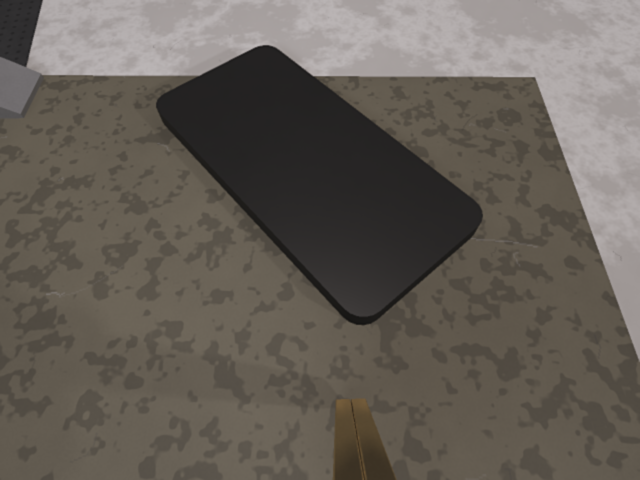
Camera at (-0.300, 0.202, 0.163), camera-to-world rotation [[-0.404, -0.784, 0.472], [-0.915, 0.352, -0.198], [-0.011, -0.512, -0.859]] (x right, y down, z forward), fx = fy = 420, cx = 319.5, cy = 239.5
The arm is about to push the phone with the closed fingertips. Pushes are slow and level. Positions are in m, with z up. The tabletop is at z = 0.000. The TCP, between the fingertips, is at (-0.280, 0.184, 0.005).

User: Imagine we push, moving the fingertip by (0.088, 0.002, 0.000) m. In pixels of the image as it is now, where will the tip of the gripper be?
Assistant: (262, 219)

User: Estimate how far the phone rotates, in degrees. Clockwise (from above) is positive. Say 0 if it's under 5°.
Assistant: 0
